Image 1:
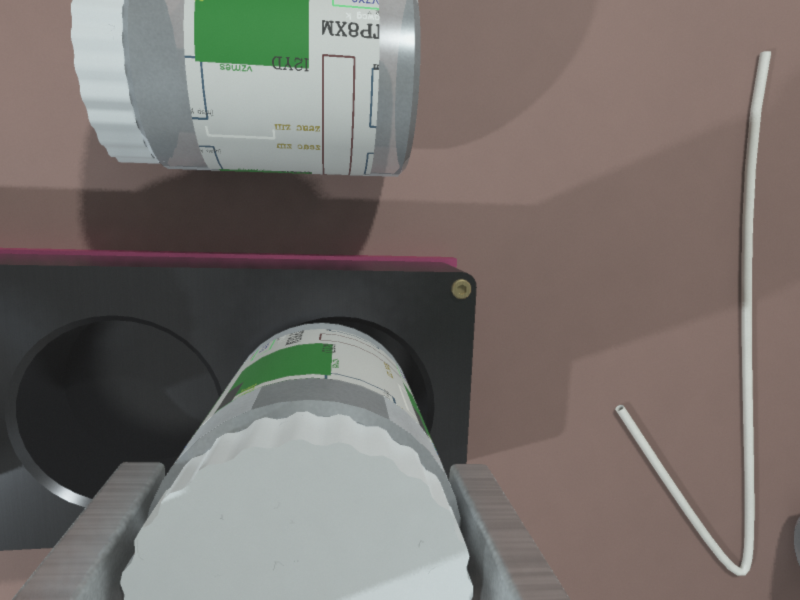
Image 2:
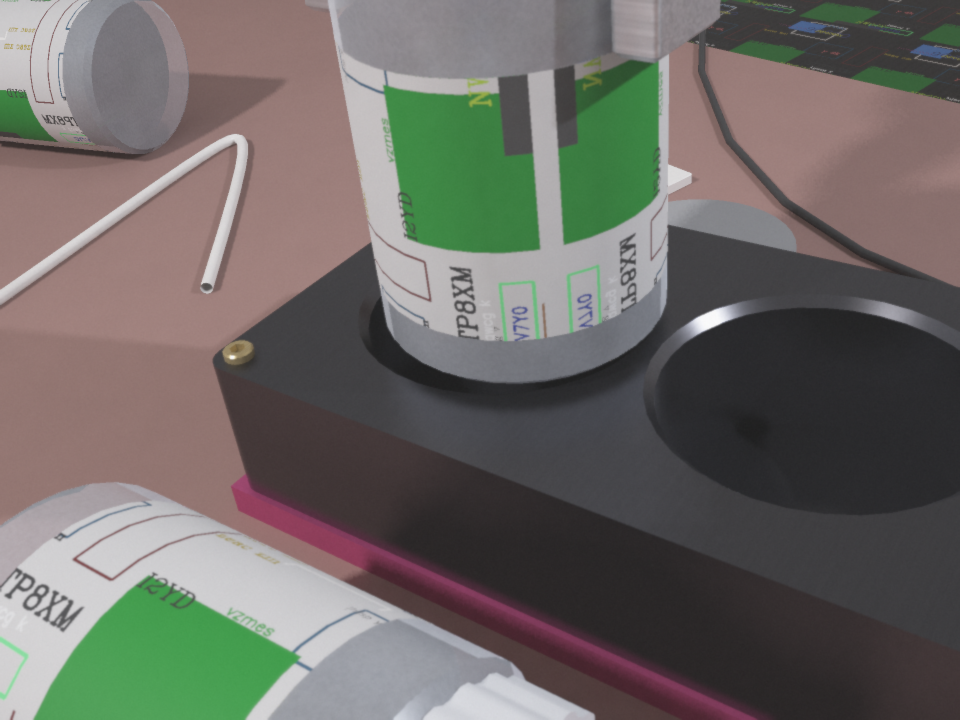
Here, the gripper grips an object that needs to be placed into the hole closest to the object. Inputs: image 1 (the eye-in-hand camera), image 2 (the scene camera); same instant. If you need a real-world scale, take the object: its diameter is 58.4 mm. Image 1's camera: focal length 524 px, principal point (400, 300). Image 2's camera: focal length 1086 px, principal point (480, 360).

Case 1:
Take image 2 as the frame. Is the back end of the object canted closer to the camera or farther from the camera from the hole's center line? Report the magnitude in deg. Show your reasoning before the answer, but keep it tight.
Leading end at (525, 301)
50 mm back along its center line: (505, 74)
If it were straight, that would be at (503, 70)
The difference has a component of 3.7 px closer to the camera
At about 1.98 px/mm, that's 3.7 / 1.98 = 1.9 mm
Its back end leans asin(1.9 / 50) = 2° that way, so its leading end points farther from the camera
Final answer: Closer, 2 degrees

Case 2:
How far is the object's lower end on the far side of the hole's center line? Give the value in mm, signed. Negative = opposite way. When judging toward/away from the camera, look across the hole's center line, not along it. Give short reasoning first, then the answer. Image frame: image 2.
Image 2: leading end at (525, 301), hole at (509, 301)
Image 1: leading end at (321, 409), hole at (338, 412)
Let g be the gap along the axis, d the offset away from image 2's camera, and s the offset to the right in image 2
s ≈ 3.3 mm
In image 2 it looks -0.4 mm out along the axis: 0.85 g + 0.53 d = -0.4
In image 1 it looks -1.2 mm out along the axis: 0.37 g + 0.79 d + 0.49 s = -1.2
Solving: g = 2.5 mm, d = -4.7 mm
Final answer: -4.7

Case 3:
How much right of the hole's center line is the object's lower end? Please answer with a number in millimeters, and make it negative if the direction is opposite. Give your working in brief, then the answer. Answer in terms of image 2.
Leading end at (525, 301), hole at (509, 301)
Gap along the axis ≈ 2.6 mm
Pushed straight in, it lands at (525, 312)
Its miss has a component of 15.8 px right
Scale that way ≈ 4.72 px/mm
Offset = 15.8 / 4.72 = 3.3 mm
Final answer: +3.3

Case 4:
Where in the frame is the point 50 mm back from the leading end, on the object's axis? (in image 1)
(314, 484)

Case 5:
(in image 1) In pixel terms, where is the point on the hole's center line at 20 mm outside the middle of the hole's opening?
(340, 437)

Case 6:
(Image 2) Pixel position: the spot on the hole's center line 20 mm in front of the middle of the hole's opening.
(500, 218)

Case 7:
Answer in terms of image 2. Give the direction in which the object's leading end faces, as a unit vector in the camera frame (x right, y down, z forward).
[0.10, 0.79, 0.60]

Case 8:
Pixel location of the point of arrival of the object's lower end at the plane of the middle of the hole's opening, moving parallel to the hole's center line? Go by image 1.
(321, 406)

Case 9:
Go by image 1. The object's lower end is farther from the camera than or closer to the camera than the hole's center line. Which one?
Closer

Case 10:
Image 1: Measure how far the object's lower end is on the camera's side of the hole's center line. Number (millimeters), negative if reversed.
+2.1

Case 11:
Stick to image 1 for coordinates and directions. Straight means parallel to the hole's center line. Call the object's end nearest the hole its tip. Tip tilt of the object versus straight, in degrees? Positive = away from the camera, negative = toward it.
+2°

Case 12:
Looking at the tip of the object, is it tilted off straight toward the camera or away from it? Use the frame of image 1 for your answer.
Away

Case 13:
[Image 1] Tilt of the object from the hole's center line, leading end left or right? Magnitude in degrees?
Right, 1 degree
